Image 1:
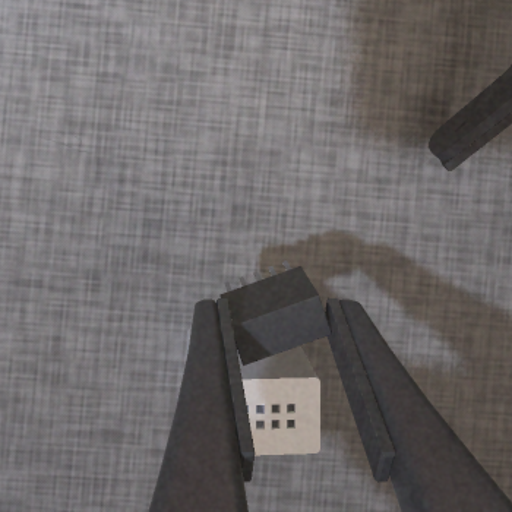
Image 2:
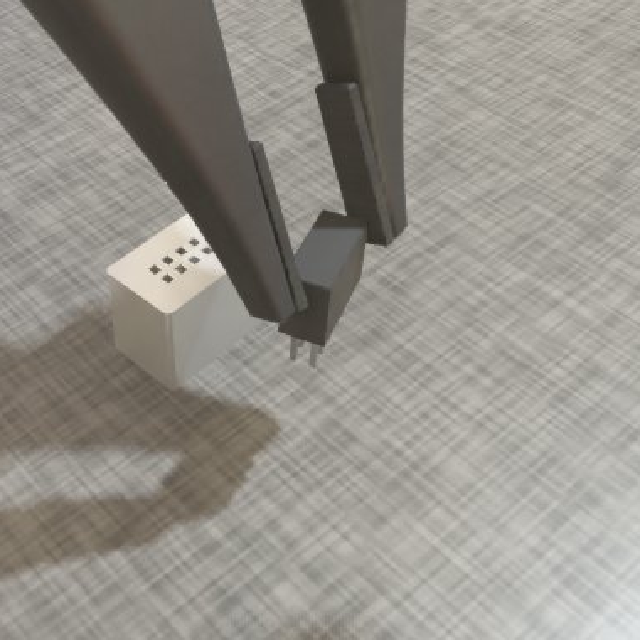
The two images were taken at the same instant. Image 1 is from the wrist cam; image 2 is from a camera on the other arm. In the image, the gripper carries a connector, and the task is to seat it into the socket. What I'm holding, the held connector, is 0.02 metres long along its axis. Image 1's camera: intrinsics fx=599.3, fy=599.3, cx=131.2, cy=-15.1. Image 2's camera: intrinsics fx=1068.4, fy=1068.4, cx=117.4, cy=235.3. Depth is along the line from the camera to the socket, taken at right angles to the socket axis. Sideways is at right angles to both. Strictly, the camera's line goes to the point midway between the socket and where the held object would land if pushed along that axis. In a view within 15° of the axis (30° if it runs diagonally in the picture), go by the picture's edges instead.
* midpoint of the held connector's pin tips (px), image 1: [258, 281]
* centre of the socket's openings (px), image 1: [260, 417]
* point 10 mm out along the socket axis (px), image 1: [272, 450]
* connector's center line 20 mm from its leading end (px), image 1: [281, 331]
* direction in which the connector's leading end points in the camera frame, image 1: [-0.01, 0.01, 1.00]
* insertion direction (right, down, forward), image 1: [-0.04, 0.01, 1.00]
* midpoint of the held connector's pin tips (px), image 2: [317, 334]
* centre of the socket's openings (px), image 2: [188, 254]
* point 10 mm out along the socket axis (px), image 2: [186, 215]
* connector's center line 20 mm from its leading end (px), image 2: [326, 247]
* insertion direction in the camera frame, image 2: [0.07, 0.74, 0.67]
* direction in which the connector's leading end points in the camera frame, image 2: [0.05, 0.76, 0.65]
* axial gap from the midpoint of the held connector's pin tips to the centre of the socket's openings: 0.0005 m
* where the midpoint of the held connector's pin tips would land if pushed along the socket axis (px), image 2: [317, 336]
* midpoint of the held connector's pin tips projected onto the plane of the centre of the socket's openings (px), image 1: [258, 280]

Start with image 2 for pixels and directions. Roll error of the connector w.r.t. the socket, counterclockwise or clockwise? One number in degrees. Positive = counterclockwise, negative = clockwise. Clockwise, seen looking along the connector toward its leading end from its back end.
20

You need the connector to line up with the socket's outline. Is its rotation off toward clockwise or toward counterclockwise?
It's off toward counterclockwise.

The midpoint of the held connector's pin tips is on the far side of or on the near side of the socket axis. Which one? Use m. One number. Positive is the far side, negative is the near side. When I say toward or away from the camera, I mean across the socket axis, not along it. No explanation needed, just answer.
-0.0203

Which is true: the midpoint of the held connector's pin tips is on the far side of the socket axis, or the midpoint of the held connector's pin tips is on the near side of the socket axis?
near side

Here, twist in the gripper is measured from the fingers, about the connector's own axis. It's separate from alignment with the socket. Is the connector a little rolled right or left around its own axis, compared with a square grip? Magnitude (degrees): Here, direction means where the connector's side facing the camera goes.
right, 20°

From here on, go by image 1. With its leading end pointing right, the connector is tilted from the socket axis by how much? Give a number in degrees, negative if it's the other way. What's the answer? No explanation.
2

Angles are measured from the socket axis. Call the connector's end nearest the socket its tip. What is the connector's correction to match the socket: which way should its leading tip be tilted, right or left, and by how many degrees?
Left, 2 degrees

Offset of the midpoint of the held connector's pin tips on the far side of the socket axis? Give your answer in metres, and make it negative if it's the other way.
-0.0286

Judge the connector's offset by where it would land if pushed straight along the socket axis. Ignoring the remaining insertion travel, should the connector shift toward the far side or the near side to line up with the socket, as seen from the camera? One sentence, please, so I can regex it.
It should shift toward the far side.
